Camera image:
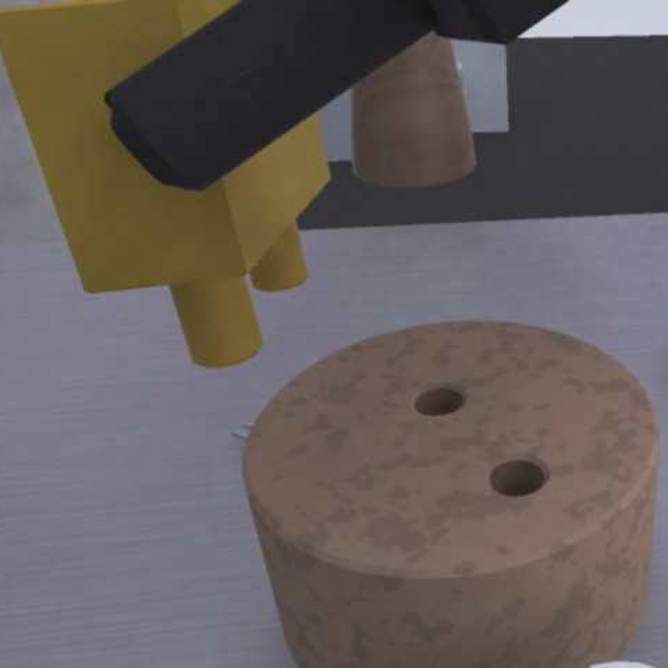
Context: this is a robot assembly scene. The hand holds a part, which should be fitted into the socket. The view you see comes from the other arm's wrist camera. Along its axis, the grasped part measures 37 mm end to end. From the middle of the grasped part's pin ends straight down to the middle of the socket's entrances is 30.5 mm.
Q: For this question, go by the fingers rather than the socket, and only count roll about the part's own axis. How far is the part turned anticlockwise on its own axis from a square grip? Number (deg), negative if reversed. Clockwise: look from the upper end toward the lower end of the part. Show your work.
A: Across its lower end, its midline runs from [228, 319] to [287, 312]
Square in the fingers, that would run from [227, 322] to [288, 309]
So it's rolled about 16° clockwise
=> -16

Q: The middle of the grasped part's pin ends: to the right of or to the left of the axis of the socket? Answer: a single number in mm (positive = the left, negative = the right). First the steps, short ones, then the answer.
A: Lower end at [258, 315], socket at [475, 433]
Gap along the axis ≈ 30.5 mm
Pushed straight in, it lands at [298, 497]
Its miss has a component of 183.2 px to the left
Scale that way ≈ 6.7 px/mm
Offset = 183.2 / 6.7 = 27.3 mm
=> +27.3

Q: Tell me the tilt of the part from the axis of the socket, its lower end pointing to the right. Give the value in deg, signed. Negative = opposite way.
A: +3

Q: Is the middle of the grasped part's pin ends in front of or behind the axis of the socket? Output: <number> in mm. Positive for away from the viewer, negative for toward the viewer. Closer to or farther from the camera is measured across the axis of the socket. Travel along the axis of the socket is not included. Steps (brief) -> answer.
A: Lower end at [258, 315], socket at [475, 433]
Gap along the axis ≈ 30.5 mm
Pushed straight in, it lands at [298, 497]
Its miss has a component of 32.5 px toward the viewer
Scale that way ≈ 4.09 px/mm
Offset = 32.5 / 4.09 = 7.9 mm
=> -7.9

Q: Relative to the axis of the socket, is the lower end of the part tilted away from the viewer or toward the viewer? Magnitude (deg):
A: toward, 9 degrees

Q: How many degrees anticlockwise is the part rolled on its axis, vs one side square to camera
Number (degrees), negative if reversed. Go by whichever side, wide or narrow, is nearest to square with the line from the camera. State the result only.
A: -19

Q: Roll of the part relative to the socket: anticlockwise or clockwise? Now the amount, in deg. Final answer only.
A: clockwise, 31 degrees

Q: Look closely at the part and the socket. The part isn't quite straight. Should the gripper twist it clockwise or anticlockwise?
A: anticlockwise
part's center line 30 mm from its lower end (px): [192, 68]
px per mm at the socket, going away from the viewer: 3.8
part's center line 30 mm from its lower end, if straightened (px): [204, 73]
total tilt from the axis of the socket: 9 degrees
